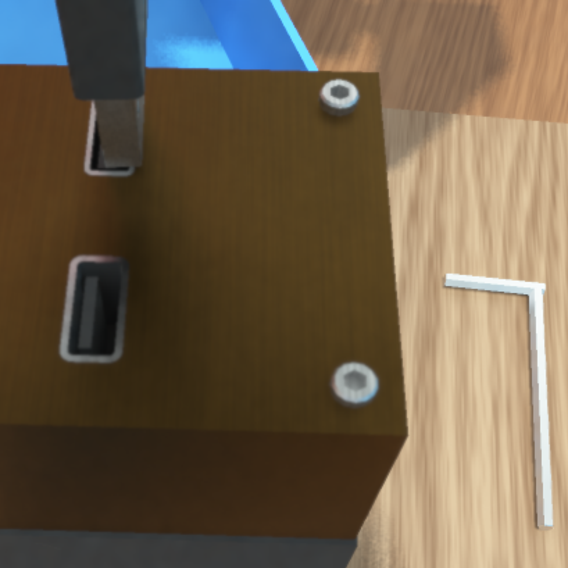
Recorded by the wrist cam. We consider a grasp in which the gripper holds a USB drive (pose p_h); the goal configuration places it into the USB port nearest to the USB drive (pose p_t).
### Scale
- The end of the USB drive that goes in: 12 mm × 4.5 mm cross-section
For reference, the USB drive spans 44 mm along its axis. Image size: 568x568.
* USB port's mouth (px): x=112, y=134
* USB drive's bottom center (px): x=125, y=132
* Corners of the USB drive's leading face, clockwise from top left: x=109, y=97, x=144, y=97, x=141, y=168, x=104, y=168
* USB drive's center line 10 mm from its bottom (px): x=115, y=59
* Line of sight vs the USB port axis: 48°

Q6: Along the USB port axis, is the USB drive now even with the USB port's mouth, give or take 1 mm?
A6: Yes
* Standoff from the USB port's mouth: 0 mm
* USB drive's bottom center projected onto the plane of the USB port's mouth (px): x=125, y=133

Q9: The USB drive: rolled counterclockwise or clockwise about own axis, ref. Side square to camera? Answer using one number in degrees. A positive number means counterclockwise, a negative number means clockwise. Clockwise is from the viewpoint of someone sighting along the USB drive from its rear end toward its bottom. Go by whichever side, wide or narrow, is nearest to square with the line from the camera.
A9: -8

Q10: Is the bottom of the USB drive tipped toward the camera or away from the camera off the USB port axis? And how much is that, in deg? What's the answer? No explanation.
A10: Toward, 1°

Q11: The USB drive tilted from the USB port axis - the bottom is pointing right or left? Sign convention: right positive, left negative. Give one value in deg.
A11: 2

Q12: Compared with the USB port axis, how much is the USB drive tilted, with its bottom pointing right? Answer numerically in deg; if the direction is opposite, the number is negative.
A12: 2

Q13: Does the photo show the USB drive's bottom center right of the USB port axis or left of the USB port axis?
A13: Right
